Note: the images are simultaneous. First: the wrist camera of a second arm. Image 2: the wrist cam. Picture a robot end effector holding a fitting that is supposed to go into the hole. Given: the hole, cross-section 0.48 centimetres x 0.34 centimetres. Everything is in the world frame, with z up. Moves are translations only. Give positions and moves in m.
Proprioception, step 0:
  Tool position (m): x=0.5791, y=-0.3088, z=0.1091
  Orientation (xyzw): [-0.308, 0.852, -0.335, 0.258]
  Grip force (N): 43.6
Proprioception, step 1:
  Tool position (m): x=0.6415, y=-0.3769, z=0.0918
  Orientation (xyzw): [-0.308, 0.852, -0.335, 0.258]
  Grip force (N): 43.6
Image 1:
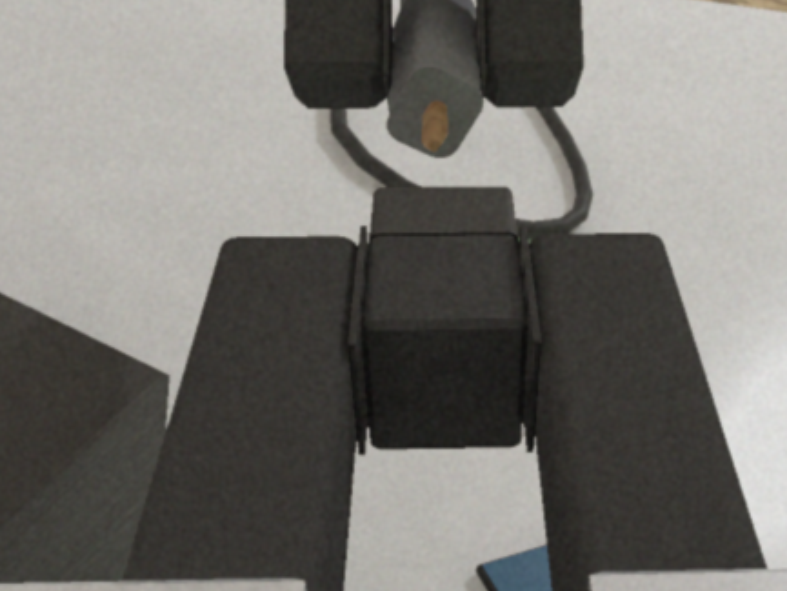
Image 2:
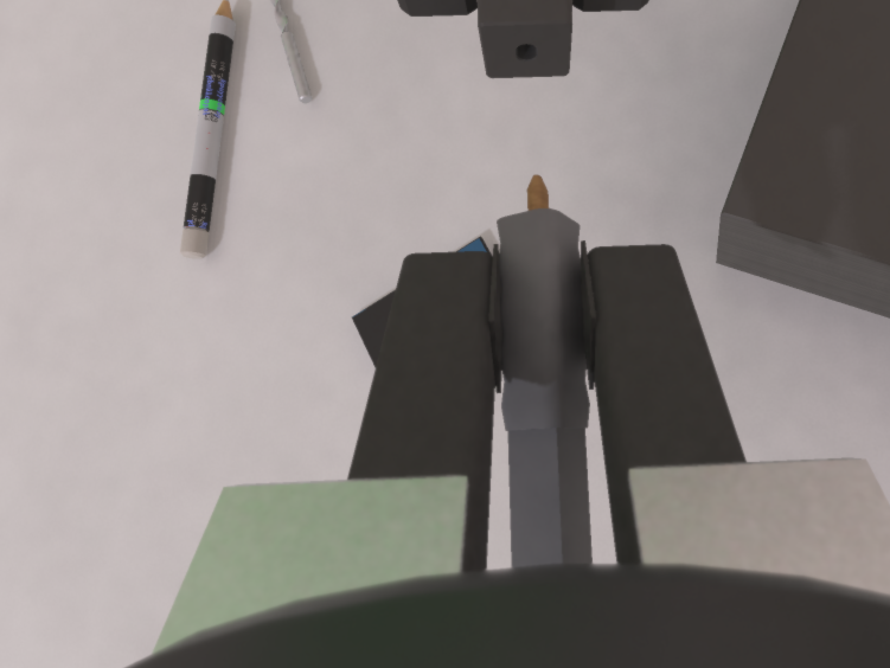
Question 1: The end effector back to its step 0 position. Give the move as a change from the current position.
x=-0.0624, y=0.0681, z=0.0173

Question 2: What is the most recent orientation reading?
[-0.308, 0.852, -0.335, 0.258]

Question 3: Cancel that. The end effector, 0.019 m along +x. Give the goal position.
x=0.6605, y=-0.3769, z=0.0918
